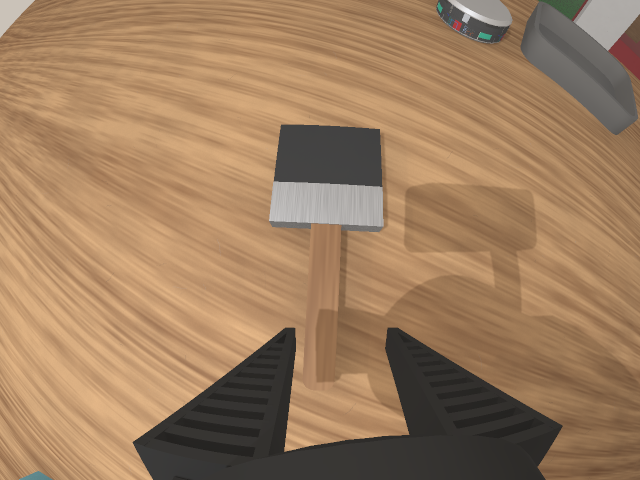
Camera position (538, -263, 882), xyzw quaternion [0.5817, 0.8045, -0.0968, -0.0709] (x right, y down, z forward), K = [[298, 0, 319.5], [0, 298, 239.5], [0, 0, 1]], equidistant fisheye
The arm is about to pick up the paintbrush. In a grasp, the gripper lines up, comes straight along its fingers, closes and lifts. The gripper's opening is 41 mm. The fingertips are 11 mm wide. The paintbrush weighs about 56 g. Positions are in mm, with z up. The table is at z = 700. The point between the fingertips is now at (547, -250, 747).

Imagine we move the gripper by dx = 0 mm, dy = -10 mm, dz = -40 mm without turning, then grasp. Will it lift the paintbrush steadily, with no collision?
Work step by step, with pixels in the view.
Open fingertips: (285, 327) and (355, 328)
Their height above the table: 7 mm
Way in: clear.
The fingers overlap it by 9 mm from their tips.
Width at the pads: 18 mm
Once gripped, the pads press on it head-on.
Weight: about 56 g
Center of mass: (326, 213)
The pads can hold that.
Answer: Yes.

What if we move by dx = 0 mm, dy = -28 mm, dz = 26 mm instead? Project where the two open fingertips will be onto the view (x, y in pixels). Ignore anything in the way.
(220, 318) and (330, 323)

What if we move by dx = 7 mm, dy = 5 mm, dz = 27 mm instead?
(296, 367) and (408, 365)

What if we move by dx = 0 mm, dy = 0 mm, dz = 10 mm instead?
(293, 340) and (391, 340)

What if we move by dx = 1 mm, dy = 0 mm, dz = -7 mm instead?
(296, 338) and (382, 338)
